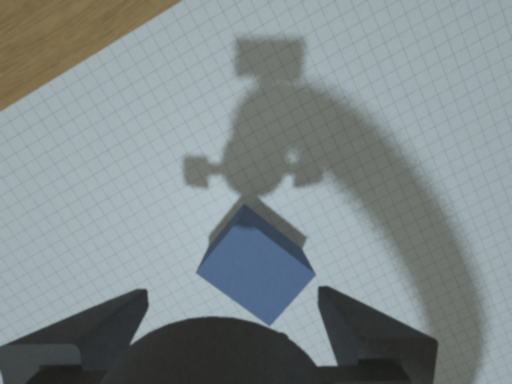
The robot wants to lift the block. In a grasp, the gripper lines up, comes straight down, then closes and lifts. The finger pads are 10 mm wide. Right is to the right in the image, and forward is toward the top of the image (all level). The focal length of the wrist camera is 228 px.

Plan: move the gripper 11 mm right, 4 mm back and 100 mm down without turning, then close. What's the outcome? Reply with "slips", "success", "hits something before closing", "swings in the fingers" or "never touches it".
slips

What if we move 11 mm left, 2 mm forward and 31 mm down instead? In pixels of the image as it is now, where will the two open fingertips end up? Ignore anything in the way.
[152, 265] and [286, 263]

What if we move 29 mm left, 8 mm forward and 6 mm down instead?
[93, 276] and [257, 274]

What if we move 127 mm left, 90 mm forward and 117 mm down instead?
[60, 132] and [149, 131]

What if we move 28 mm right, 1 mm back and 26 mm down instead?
[215, 273] and [352, 271]
